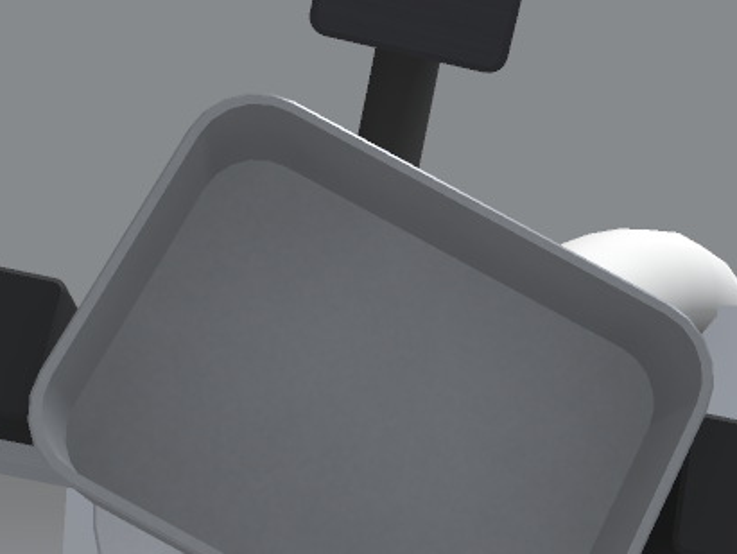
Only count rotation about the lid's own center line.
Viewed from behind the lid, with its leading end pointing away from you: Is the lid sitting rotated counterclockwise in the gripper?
Yes
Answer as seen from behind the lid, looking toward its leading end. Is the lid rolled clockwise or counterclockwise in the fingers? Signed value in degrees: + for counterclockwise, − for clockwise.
16.8
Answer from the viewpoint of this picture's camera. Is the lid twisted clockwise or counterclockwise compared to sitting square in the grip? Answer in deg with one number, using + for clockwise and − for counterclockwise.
16.8
